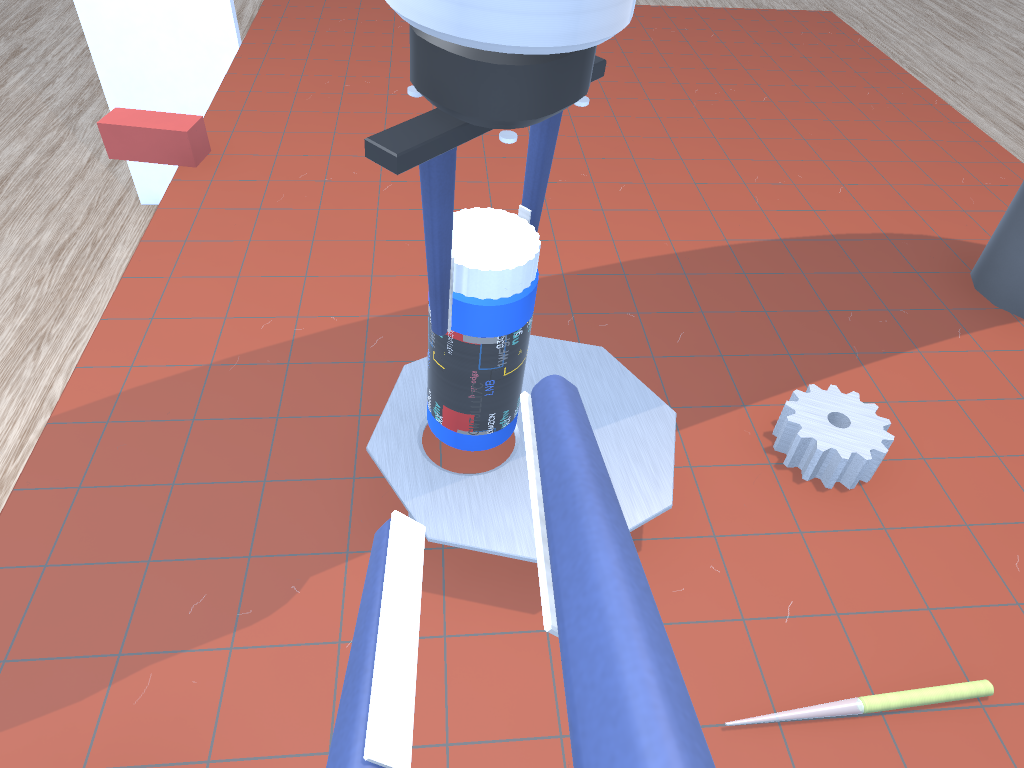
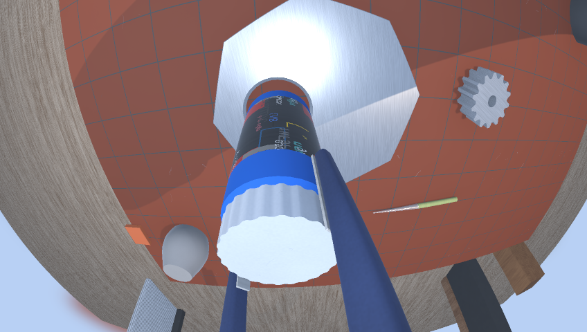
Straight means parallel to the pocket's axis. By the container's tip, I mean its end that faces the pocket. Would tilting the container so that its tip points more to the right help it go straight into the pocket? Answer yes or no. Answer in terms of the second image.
yes

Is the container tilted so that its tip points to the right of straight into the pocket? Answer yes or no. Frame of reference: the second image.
no

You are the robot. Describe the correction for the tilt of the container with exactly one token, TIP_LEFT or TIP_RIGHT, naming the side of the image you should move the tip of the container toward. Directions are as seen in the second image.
TIP_RIGHT

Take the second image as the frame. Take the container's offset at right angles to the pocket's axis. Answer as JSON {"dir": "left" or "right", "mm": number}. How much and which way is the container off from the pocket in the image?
{"dir": "right", "mm": 1.3}

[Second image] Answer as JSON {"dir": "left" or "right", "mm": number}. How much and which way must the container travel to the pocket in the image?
{"dir": "left", "mm": 1.3}

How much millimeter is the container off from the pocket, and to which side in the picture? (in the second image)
1.3 mm to the right

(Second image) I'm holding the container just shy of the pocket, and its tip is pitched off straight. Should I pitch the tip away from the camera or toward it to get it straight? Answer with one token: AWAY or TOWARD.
AWAY

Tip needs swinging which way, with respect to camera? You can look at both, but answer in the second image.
Away from the camera.

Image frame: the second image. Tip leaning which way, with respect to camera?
Toward the camera.
